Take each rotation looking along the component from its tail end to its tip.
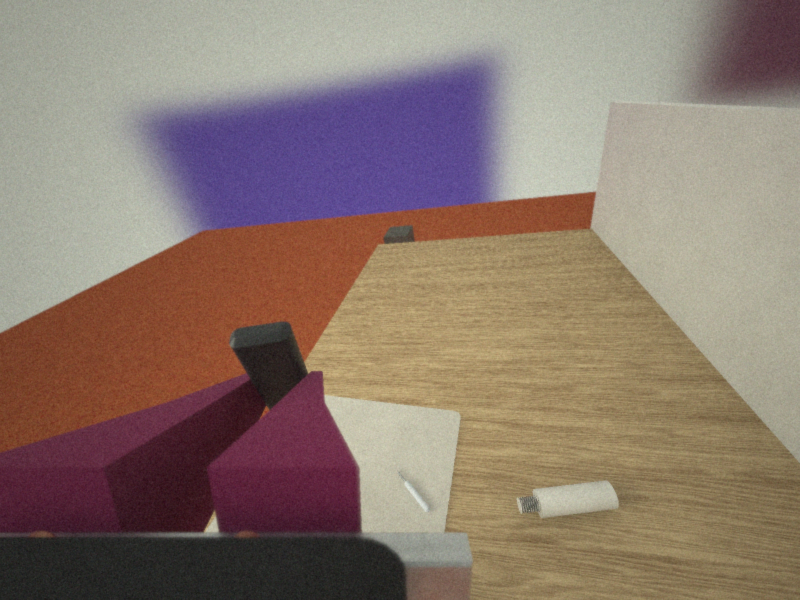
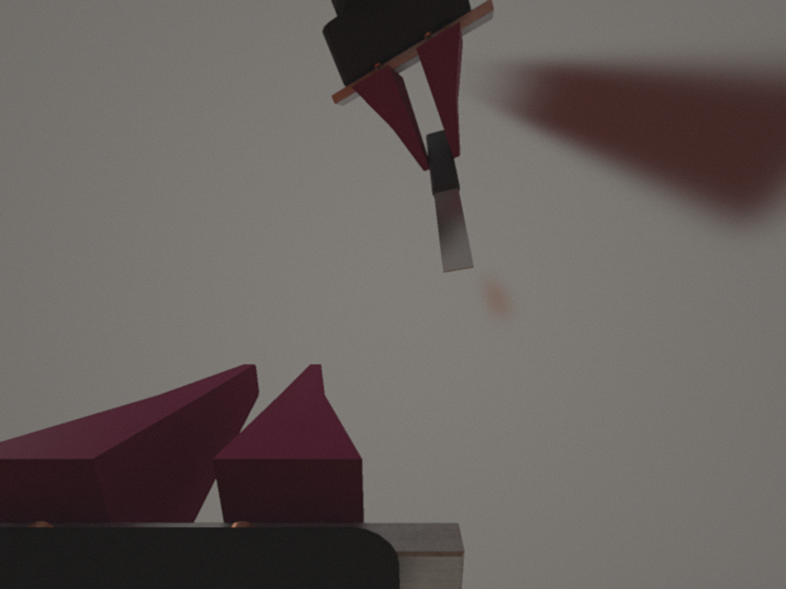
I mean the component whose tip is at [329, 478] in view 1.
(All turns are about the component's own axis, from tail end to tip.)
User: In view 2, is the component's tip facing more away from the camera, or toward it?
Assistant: toward
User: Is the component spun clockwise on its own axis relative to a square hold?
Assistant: no
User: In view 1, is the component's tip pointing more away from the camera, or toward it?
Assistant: away
